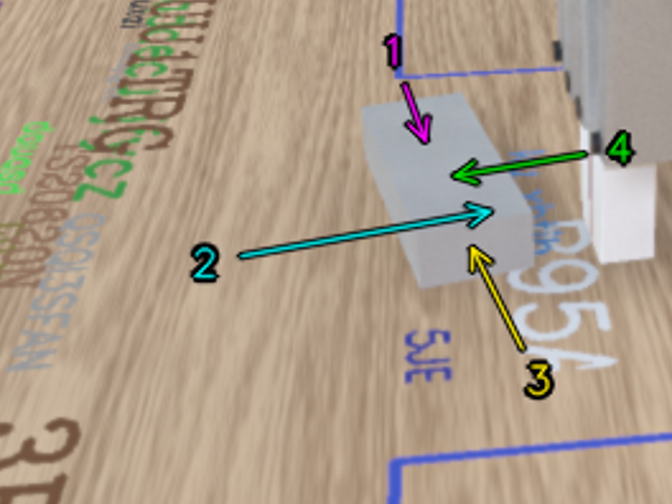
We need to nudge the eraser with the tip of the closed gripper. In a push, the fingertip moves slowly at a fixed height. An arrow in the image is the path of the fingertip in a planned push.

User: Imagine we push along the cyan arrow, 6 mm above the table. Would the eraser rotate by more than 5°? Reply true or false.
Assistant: true
